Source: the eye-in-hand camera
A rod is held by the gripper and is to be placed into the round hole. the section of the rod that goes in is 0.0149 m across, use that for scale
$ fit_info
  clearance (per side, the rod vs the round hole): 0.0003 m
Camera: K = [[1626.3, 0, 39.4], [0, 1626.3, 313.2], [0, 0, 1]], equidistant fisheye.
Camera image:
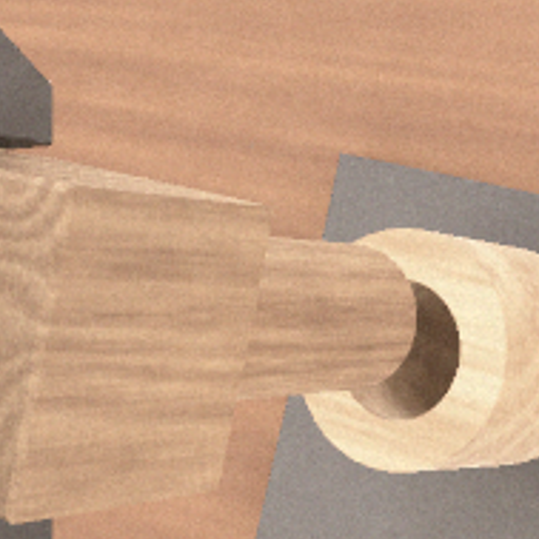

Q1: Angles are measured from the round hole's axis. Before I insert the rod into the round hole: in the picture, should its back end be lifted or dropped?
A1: Lifted
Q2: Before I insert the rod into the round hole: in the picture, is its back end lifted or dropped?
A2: Dropped
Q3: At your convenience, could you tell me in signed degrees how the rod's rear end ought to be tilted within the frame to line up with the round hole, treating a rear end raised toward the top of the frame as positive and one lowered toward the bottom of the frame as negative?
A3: +2.5°
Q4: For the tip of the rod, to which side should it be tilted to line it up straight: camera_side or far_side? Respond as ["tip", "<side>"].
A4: ["tip", "camera_side"]
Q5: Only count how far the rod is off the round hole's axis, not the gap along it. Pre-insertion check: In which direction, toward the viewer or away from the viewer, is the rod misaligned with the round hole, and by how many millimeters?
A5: Toward the viewer, 2 mm
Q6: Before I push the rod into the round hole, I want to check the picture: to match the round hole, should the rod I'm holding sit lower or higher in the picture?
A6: lower
